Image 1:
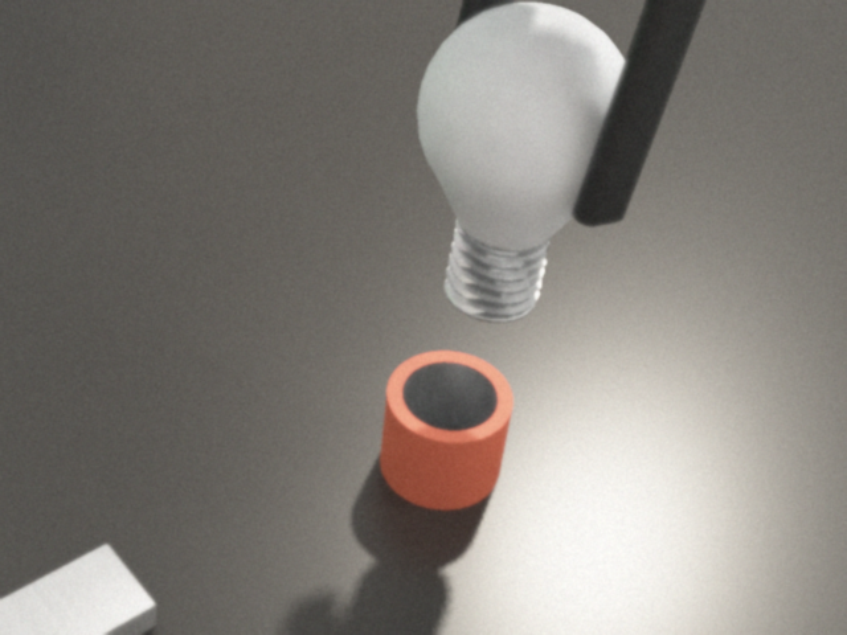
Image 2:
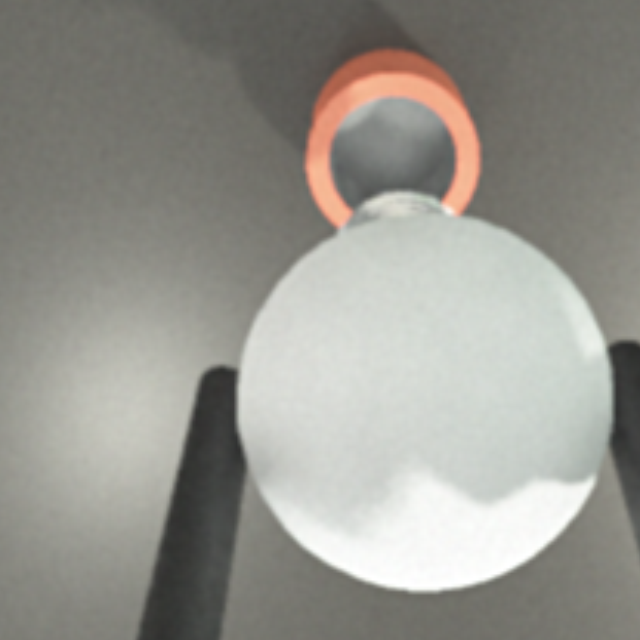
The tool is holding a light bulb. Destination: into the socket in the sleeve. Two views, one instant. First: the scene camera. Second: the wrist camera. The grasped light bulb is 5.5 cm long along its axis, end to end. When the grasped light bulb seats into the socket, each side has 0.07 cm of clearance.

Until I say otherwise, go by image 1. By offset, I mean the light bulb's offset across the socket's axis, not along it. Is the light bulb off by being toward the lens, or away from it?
Away from the lens, 3.1 mm.

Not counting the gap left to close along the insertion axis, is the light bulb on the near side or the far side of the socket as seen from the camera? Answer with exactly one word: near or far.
far

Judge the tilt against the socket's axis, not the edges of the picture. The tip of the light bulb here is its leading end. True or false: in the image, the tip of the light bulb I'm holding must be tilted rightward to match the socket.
True

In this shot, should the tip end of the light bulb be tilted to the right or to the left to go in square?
It should be tilted to the right.

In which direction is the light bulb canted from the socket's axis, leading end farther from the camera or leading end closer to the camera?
Closer
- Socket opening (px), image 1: [450, 395]
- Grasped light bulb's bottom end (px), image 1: [490, 295]
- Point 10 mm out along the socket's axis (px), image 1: [455, 357]
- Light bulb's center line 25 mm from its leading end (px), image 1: [513, 180]
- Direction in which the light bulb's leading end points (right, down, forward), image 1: [-0.12, 0.76, 0.64]
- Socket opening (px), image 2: [393, 162]
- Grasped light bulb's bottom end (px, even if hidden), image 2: [399, 254]
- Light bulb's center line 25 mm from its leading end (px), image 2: [414, 343]
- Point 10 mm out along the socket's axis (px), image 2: [395, 181]
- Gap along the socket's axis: 23.7 mm
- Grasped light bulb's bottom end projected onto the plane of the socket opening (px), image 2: [394, 200]
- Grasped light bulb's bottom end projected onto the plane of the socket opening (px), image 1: [474, 387]
